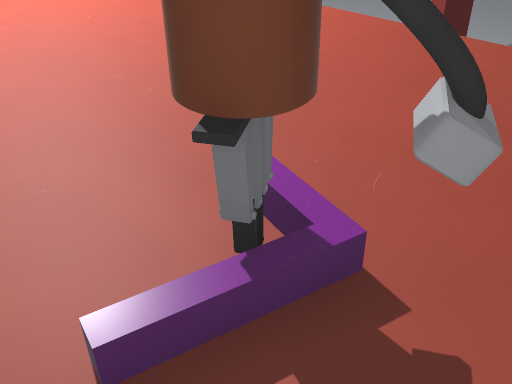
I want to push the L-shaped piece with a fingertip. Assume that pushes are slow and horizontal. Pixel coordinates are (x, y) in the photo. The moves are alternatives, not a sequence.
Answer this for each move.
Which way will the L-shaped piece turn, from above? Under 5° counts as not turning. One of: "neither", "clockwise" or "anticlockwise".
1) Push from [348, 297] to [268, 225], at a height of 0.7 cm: anticlockwise
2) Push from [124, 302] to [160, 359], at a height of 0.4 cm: anticlockwise
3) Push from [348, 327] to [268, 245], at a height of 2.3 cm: neither
